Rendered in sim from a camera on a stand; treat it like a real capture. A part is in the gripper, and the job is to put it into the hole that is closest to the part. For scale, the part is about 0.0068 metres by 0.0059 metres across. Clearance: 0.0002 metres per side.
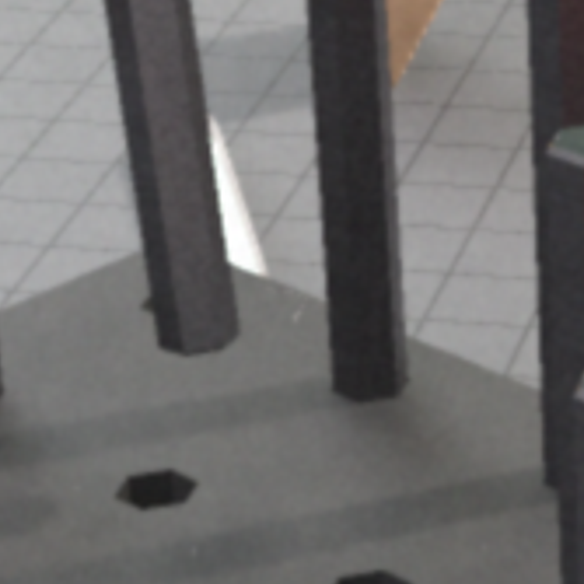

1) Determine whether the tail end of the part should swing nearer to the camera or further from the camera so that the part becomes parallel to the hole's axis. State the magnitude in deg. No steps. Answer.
nearer, 9°

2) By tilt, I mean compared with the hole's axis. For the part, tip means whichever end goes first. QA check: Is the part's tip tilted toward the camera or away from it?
The tip is tilted 9° toward the camera.

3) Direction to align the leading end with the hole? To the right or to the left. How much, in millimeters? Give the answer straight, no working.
left, 5 mm

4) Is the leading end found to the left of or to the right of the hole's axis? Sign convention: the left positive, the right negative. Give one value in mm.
-5
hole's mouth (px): x=156, y=489
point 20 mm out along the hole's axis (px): x=135, y=273
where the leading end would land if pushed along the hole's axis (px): x=212, y=479
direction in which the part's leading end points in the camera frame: [0.10, 0.94, 0.32]
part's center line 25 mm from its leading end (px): x=154, y=48

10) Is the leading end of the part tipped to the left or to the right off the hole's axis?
right
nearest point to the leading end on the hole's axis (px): x=143, y=354
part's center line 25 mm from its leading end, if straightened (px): x=175, y=61
